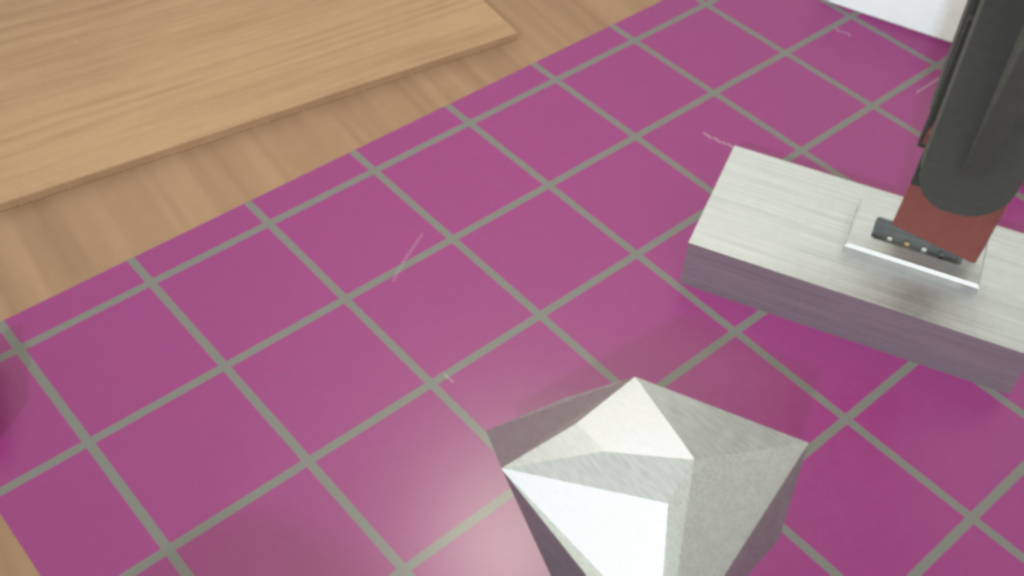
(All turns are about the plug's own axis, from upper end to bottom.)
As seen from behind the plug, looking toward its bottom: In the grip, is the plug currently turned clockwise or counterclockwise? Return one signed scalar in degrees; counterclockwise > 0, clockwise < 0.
-16
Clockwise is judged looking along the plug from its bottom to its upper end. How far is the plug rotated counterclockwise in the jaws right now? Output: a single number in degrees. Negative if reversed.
16
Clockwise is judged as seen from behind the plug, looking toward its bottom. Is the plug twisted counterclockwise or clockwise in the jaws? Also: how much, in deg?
clockwise, 16°
